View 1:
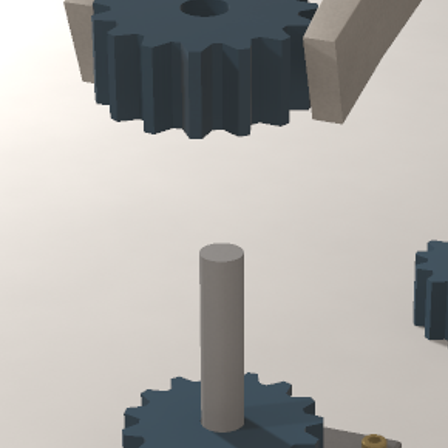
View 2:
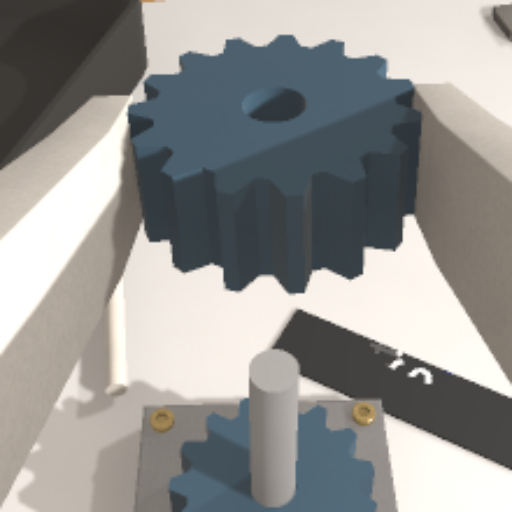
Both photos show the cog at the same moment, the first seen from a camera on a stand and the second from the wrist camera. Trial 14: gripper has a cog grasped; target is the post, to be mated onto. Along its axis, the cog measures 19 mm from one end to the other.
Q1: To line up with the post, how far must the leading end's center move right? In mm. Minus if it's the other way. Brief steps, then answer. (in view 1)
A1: Leading end at (205, 90), post at (221, 252)
Gap along the axis ≈ 40.7 mm
Pushed straight on, it lands at (207, 263)
Its miss has a component of 14.0 px left
Scale that way ≈ 4.48 px/mm
Offset = 14.0 / 4.48 = 3.1 mm
So: 3.1
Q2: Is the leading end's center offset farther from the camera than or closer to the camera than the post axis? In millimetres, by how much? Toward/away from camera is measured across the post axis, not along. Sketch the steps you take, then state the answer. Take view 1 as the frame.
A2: View 1: leading end at (205, 90), post at (221, 252)
View 2: leading end at (277, 196), post at (274, 370)
Let g be the gap along the axis, d the offset away from view 1's camera, and s the offset to the right in view 1
s ≈ -3.1 mm
In view 1 it looks 34.3 mm out along the axis: 0.91 g + 0.42 d = 34.3
In view 2 it looks 29.0 mm out along the axis: 0.58 g - 0.74 d - 0.33 s = 29.0
Solving: g = 40.5 mm, d = -6.1 mm
So: closer, 6.1 mm
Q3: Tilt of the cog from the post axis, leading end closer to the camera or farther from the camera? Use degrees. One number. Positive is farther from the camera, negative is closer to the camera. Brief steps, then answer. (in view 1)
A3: If it were straight, the cog would be seen about 71° from end-on
It's seen about 66° from end-on
Its rear end leans 71 - 66 = 5° closer to the camera, so its leading end points farther from the camera
So: 5
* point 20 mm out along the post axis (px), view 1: (221, 169)
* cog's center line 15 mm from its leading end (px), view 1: (205, 25)
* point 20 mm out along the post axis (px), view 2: (274, 304)
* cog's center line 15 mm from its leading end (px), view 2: (275, 124)
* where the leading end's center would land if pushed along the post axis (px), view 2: (276, 342)
